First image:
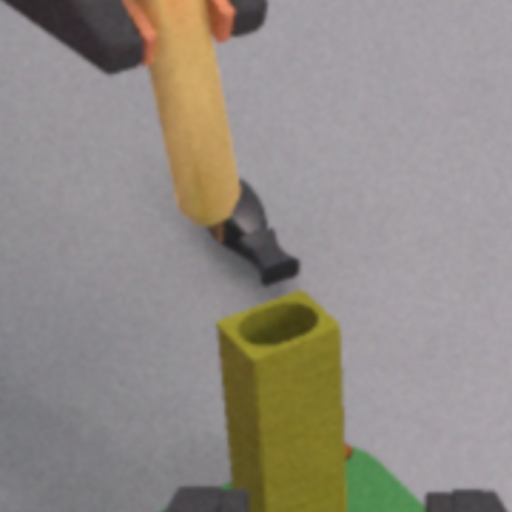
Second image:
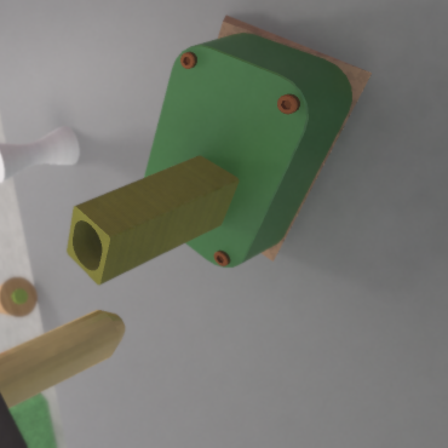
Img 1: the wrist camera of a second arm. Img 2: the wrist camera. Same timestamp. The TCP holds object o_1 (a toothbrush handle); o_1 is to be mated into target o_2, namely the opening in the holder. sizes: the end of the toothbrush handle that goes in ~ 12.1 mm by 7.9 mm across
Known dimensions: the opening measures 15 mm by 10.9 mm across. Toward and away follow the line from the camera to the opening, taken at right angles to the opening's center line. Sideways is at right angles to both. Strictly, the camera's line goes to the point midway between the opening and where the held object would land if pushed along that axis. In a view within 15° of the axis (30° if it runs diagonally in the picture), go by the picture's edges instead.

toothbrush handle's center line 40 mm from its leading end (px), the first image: x=173, y=18
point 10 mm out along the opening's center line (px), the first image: x=275, y=277
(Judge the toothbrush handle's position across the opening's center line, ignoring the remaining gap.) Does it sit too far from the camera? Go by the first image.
Yes.
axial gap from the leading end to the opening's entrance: 10.7 mm
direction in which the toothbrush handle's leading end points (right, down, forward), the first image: [0.13, 0.74, 0.66]
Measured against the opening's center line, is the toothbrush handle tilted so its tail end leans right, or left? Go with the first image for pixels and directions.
left
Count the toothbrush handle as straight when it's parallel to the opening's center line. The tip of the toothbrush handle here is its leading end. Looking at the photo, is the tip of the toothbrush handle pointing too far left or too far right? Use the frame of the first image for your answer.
It's pointing too far right.
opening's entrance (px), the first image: x=278, y=324
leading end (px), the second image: x=115, y=327
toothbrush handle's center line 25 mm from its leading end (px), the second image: x=23, y=371
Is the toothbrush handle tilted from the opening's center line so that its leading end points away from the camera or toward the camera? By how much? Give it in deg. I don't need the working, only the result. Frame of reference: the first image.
away, 2 deg
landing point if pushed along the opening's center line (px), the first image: x=217, y=265
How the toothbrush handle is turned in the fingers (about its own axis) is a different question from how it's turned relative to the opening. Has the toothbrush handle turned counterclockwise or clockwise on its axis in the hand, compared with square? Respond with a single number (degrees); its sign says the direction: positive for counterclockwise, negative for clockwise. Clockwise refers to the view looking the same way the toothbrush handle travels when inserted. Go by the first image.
0
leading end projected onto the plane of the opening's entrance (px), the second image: x=151, y=308
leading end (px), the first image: x=212, y=216
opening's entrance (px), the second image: x=86, y=245
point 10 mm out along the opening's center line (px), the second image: x=56, y=259
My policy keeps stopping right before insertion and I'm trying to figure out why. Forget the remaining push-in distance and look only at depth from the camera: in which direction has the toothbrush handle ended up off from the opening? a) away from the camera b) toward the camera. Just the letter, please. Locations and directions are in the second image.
b
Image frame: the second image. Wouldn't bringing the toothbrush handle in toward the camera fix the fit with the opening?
No
